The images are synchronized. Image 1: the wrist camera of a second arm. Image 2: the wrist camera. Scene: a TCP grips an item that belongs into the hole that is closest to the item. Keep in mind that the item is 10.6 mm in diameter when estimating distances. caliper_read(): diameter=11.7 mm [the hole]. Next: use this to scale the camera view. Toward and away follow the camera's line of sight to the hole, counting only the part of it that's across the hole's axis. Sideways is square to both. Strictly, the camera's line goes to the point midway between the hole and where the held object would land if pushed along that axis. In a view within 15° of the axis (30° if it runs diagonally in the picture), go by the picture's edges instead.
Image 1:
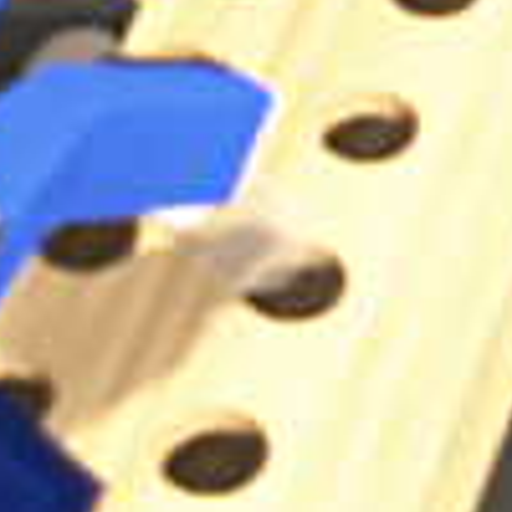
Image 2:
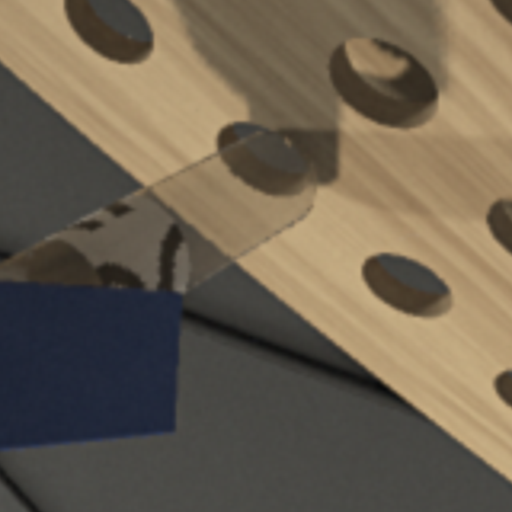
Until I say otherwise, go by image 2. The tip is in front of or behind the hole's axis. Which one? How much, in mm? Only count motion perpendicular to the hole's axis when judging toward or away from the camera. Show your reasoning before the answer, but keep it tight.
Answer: Image 2: tip at (280, 175), hole at (261, 160)
Image 1: tip at (265, 246), hole at (294, 281)
Let g be the gap along the axis, d the offset away from image 2's camera, and s the offset to the right in image 2
s ≈ 2.6 mm
In image 2 it looks 0.2 mm out along the axis: 0.83 g + 0.56 d - 0.01 s = 0.2
In image 1 it looks -2.6 mm across the axis (right is positive): 0.99 d + 0.16 s = -2.6
Solving: g = 2.3 mm, d = -3.0 mm
Answer: in front, 3.0 mm

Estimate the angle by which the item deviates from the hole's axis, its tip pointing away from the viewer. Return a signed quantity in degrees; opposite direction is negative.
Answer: 18

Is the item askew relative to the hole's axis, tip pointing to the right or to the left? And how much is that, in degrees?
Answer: right, 20°
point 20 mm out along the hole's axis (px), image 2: (175, 301)
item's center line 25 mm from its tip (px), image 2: (122, 263)
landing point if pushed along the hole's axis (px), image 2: (290, 160)
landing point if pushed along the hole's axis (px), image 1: (267, 261)
